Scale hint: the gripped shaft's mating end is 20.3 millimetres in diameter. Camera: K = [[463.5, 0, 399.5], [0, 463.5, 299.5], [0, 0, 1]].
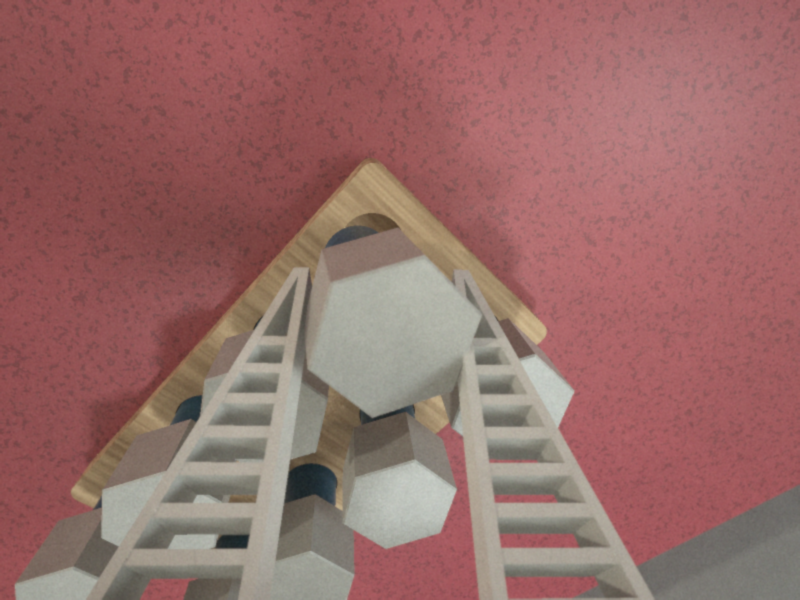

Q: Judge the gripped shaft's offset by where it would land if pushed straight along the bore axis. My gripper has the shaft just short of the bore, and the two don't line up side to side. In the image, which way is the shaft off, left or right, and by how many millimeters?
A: Left, 5.5 mm
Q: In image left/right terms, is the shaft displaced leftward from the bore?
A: Yes
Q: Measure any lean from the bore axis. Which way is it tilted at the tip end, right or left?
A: left
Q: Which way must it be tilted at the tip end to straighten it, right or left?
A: right
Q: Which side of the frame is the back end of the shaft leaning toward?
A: Right
